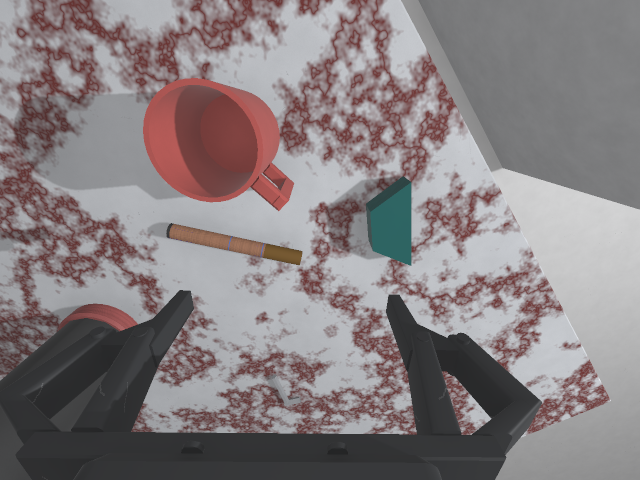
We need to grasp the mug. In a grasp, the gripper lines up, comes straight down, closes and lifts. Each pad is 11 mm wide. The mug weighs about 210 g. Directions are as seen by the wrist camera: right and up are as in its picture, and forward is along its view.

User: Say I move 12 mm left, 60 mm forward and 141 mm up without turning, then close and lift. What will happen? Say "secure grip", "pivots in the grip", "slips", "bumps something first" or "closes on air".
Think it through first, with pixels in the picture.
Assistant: Open fingertips: [214, 74] and [348, 79]
Their height above the table: 59 mm
Way in: a finger hits the mug at [186, 78].
Answer: bumps something first

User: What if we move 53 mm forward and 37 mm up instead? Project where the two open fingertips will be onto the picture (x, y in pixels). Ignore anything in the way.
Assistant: [229, 227] and [367, 230]

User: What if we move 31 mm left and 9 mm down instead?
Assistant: [125, 318] and [321, 321]

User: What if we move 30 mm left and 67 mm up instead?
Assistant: [128, 156] and [323, 162]
